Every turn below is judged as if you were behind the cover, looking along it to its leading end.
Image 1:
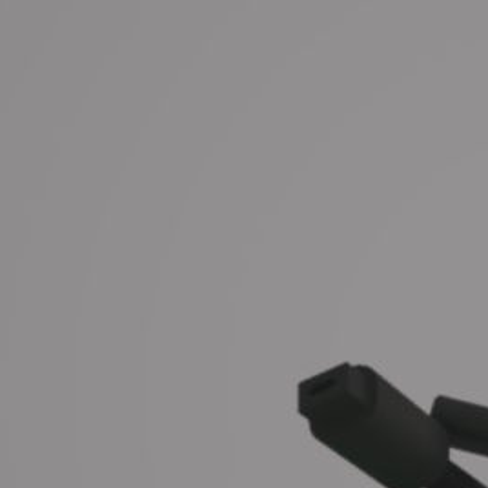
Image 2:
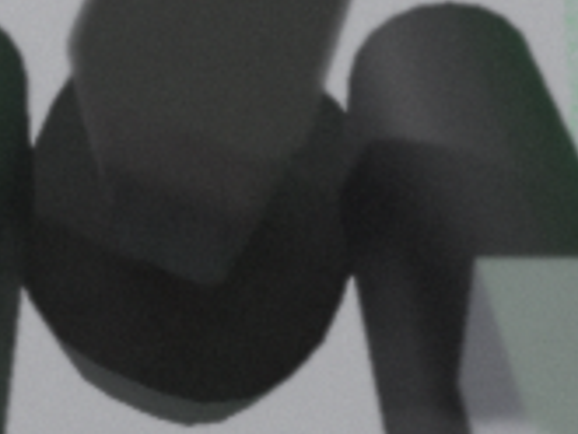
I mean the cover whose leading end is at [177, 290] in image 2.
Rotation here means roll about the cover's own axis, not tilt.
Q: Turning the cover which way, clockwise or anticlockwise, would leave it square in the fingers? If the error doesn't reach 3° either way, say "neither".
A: Anticlockwise

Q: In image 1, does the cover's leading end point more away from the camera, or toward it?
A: Toward
